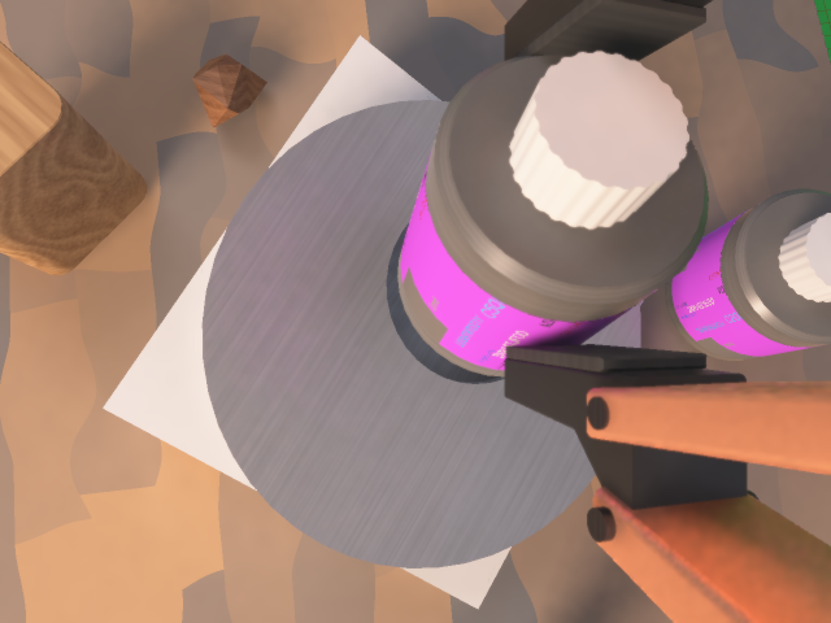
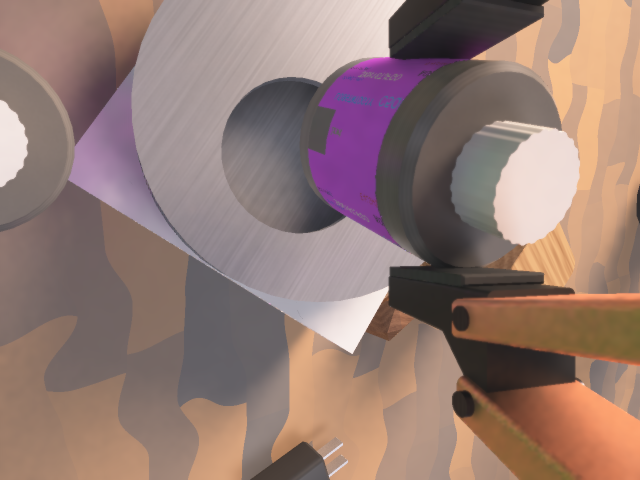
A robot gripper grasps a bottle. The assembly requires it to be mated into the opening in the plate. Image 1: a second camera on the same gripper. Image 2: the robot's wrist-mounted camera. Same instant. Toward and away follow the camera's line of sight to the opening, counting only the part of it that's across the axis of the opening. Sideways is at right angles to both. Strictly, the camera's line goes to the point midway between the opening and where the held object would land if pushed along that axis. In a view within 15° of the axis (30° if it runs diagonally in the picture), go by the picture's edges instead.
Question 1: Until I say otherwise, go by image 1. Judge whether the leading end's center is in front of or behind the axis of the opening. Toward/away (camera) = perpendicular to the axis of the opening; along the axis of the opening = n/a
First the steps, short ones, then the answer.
Image 1: leading end at (494, 282), opening at (479, 287)
Image 2: leading end at (366, 138), opening at (300, 155)
Let g be the gap along the axis, d the offset away from image 1's camera, and s the offset downward in image 1
s ≈ -1.0 mm
In image 1 it looks 3.7 mm out along the axis: 0.42 g + 0.91 d + 0.01 s = 3.7
In image 2 it looks 20.1 mm out along the axis: 0.33 g - 0.85 d + 0.42 s = 20.1
Solving: g = 33.2 mm, d = -11.2 mm
So: in front
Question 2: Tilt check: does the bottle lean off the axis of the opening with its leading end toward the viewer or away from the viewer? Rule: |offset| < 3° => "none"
away
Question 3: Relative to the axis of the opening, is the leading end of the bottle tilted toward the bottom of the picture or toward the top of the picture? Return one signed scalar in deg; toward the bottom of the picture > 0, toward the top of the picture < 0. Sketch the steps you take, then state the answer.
Leading end at (494, 282)
50 mm back along its center line: (575, 168)
If it were straight, that would be at (630, 268)
The difference has a component of 105.3 px toward the top of the picture
At about 6.16 px/mm, that's 105.3 / 6.16 = 17.1 mm
Its rear end leans asin(17.1 / 50) = 20° that way, so its leading end points toward the bottom of the picture
So: 20
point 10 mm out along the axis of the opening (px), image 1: (494, 286)
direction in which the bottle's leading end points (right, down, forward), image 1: [-0.15, 0.33, 0.93]
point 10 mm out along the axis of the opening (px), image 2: (308, 150)
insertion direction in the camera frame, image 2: [-0.32, 0.00, 0.95]
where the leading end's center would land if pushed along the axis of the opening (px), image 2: (329, 156)
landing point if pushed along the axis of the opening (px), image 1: (443, 287)
